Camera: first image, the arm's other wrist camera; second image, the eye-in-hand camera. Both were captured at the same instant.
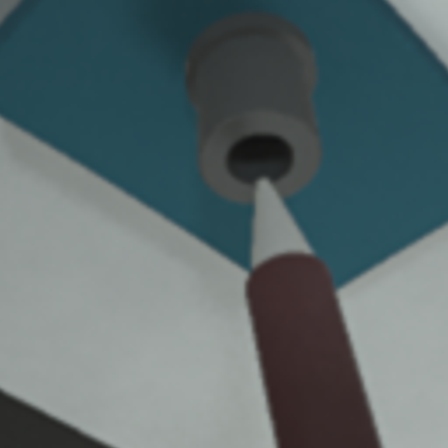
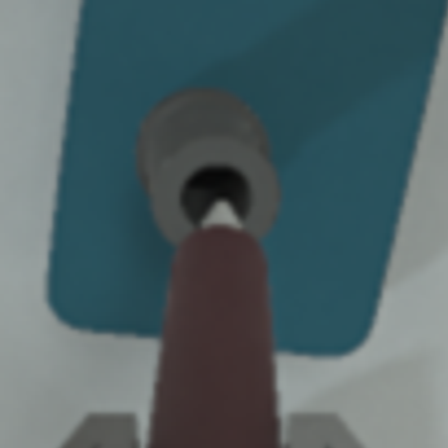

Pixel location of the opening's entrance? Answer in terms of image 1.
(260, 159)
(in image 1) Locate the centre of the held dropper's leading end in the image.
(263, 183)
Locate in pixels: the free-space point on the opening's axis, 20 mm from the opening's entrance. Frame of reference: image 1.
(269, 237)
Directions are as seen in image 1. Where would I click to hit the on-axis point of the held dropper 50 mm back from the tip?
(318, 407)
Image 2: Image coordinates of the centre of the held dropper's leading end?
(221, 207)
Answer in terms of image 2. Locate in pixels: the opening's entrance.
(216, 198)
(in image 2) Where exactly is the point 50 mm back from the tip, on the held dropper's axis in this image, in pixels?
(217, 344)
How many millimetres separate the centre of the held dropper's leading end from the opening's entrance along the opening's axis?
6.2 mm
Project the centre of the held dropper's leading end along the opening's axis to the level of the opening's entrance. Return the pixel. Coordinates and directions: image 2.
(218, 196)
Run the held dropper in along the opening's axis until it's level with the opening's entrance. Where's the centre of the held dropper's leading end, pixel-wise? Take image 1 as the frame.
(260, 161)
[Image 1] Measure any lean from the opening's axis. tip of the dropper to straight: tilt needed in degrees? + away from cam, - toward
-5°
